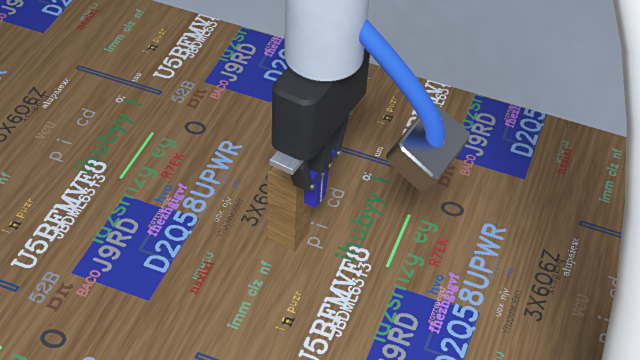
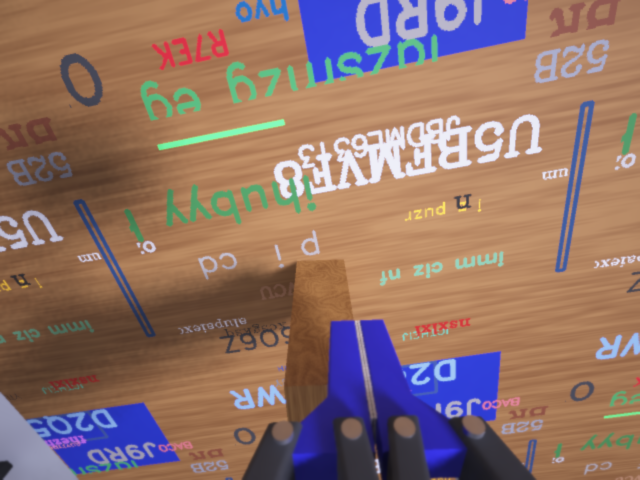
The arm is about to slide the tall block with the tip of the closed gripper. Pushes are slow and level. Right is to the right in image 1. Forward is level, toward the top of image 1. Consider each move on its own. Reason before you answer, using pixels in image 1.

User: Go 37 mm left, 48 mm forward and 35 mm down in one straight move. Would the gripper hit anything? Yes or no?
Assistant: Path of the gripper's tip: (315, 198) to (270, 181)
Height above the table: 80 mm to 45 mm
After 15 mm, a finger hits the tall block at (295, 197).
Answer: Yes

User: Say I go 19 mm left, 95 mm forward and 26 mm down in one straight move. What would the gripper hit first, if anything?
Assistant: Path of the gripper's tip: (315, 198) to (293, 136)
Height above the table: 80 mm to 54 mm
After 18 mm, a finger hits the tall block at (300, 190).
Answer: The tall block

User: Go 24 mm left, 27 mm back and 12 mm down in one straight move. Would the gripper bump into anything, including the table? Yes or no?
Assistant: Path of the gripper's tip: (315, 198) to (284, 233)
Height above the table: 80 mm to 68 mm
Nothing is in the way.
Answer: No
